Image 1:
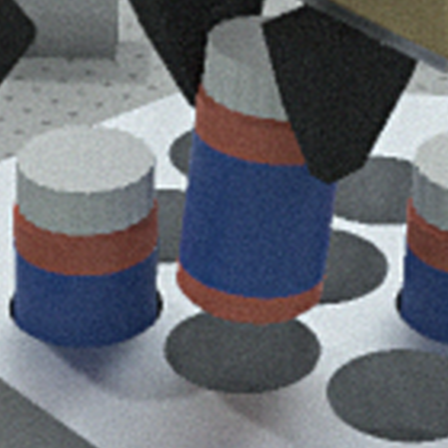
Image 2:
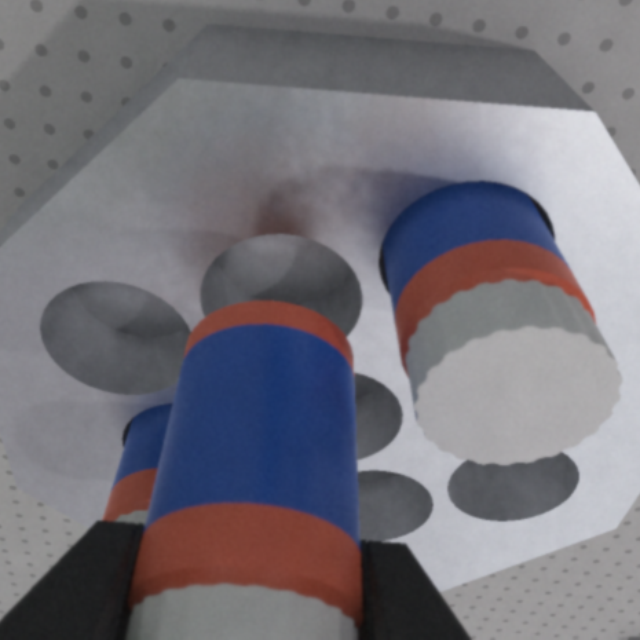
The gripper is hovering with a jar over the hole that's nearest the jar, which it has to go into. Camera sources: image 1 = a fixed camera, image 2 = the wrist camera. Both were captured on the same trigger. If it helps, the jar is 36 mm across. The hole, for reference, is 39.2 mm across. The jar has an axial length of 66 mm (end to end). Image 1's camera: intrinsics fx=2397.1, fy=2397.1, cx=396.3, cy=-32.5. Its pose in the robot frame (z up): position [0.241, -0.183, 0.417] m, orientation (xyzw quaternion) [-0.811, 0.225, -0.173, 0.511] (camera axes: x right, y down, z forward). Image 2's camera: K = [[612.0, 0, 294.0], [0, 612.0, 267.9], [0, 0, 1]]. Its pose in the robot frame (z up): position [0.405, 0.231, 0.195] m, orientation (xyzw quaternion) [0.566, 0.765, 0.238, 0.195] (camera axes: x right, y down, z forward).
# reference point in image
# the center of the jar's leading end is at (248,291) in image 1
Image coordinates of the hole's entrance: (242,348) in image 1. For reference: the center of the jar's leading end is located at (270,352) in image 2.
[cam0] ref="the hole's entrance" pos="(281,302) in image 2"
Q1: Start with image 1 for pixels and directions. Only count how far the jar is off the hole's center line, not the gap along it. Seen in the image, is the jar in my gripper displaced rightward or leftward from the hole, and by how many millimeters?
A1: Rightward, 1.0 mm

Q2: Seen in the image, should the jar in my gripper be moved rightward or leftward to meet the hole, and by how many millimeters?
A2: Leftward, 1.0 mm

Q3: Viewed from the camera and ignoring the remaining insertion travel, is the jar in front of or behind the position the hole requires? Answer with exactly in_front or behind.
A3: in_front

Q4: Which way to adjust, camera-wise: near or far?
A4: Far.

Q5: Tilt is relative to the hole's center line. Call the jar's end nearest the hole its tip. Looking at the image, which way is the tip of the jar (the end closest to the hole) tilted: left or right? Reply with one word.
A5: left

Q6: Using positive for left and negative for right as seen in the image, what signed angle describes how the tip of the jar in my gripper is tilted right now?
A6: 5°

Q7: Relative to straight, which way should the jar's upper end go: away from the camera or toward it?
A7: Its upper end should go toward the camera.

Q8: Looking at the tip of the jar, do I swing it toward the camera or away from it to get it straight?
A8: Away
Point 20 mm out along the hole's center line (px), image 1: (244,280)
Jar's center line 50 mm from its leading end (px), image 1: (272,106)
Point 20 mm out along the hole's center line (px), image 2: (276,361)
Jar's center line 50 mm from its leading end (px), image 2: (247,598)
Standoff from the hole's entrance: 17.5 mm
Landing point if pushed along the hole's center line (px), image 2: (274,301)
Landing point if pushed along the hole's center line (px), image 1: (246,351)
